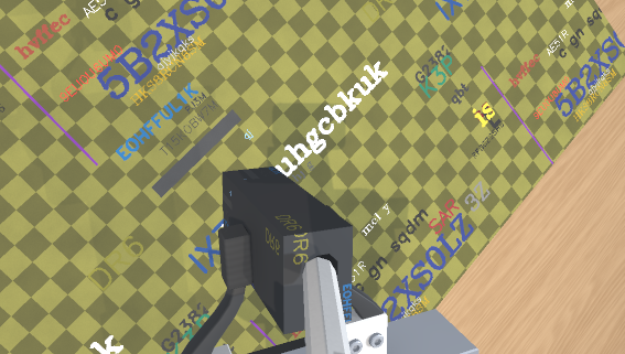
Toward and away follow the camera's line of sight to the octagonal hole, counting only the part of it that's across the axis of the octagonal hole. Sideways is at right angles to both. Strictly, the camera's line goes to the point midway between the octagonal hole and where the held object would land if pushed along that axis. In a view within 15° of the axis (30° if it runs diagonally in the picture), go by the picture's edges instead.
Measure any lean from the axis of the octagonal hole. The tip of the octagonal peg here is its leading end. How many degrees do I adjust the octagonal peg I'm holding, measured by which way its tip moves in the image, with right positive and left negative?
-15°
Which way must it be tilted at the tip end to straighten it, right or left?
left
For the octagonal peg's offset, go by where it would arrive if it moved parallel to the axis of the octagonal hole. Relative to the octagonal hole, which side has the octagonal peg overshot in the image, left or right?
Left
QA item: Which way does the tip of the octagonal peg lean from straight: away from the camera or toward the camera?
The tip leans 17° away from the camera.
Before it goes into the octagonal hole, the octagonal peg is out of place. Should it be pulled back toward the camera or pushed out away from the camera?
Pushed out
